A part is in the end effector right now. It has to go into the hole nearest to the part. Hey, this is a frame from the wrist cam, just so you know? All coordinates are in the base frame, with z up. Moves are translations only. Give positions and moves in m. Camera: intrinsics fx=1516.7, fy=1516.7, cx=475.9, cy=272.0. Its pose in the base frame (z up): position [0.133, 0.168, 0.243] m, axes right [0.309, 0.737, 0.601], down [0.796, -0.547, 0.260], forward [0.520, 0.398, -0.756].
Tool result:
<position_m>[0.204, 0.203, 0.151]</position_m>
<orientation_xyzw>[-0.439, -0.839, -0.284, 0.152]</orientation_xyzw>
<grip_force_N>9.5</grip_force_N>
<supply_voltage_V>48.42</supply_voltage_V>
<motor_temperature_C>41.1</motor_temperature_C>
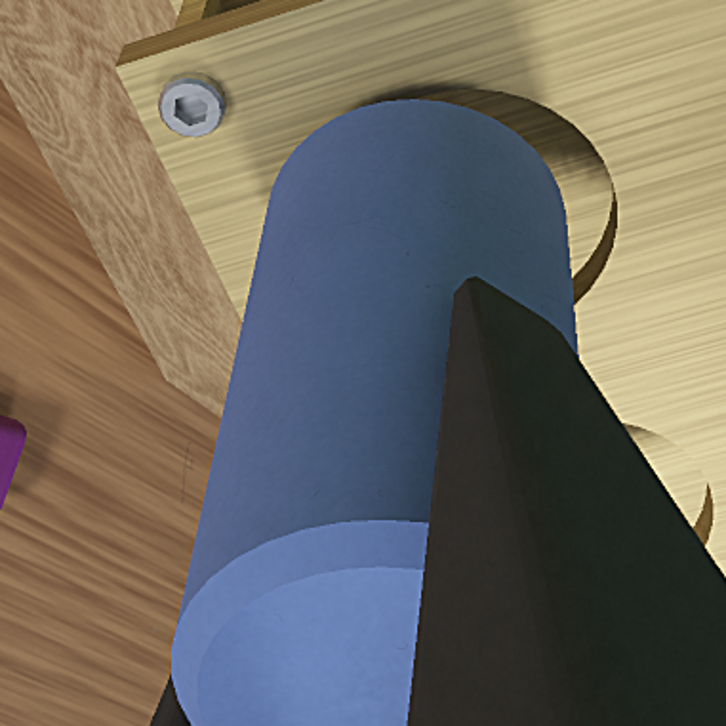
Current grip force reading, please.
9.5 N
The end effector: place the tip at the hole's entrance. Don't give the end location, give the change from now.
[0.003, 0.005, 0.000]
